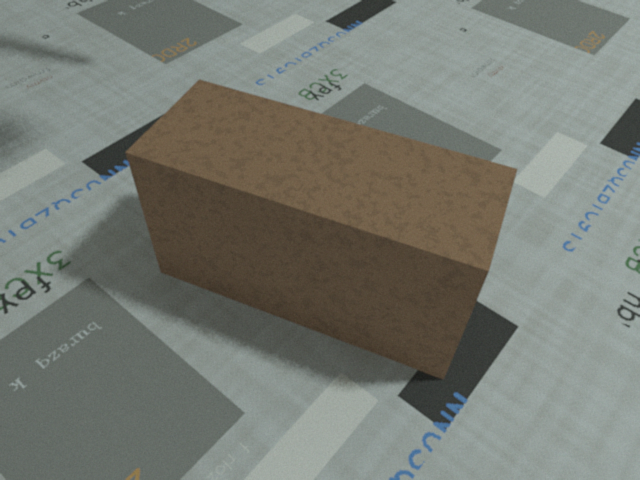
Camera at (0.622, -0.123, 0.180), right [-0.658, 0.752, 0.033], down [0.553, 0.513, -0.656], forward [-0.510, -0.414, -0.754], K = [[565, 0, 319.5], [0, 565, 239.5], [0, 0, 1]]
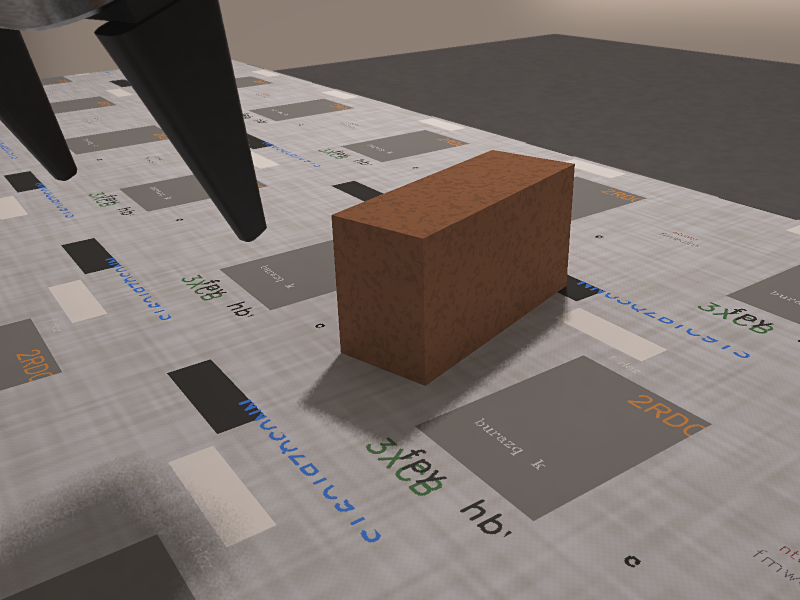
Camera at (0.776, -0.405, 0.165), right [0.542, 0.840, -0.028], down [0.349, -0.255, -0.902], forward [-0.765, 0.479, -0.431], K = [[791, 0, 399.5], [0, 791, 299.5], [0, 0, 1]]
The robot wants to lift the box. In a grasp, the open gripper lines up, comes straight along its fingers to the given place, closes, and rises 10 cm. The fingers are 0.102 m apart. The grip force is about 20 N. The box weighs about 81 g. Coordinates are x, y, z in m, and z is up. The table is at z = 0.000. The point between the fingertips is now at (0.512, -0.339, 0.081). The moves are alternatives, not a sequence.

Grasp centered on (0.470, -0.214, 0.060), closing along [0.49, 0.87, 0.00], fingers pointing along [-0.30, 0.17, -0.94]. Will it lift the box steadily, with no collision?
No

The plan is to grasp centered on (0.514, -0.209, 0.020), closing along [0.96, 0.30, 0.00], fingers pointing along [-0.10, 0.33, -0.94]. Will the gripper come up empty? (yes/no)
no

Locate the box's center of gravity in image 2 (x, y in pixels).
(462, 254)

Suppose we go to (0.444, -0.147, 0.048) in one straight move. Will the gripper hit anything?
Yes

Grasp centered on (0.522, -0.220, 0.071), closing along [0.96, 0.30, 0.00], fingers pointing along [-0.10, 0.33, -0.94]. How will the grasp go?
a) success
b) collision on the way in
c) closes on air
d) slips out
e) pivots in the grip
c

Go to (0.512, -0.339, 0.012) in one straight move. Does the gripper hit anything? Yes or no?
No

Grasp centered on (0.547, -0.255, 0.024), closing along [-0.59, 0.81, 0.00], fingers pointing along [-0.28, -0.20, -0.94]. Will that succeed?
No.

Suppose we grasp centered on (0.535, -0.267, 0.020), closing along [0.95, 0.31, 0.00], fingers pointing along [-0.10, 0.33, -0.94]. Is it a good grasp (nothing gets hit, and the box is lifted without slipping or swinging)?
No.

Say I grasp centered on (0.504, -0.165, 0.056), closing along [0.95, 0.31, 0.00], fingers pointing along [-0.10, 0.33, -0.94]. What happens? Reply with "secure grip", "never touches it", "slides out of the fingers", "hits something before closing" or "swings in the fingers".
secure grip

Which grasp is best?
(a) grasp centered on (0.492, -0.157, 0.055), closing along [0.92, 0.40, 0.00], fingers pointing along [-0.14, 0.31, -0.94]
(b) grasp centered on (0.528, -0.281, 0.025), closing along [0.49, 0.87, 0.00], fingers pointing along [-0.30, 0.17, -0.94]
(a)

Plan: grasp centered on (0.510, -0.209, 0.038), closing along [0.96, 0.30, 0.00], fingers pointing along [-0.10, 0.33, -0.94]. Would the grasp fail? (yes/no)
no

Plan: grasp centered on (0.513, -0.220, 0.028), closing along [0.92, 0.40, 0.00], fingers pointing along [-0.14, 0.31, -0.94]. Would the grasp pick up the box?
Yes

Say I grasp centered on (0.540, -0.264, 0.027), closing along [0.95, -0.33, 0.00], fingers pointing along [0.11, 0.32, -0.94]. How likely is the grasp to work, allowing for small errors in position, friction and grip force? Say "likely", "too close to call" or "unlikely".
unlikely

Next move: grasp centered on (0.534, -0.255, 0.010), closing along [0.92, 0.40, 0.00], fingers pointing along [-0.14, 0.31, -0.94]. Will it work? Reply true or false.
true
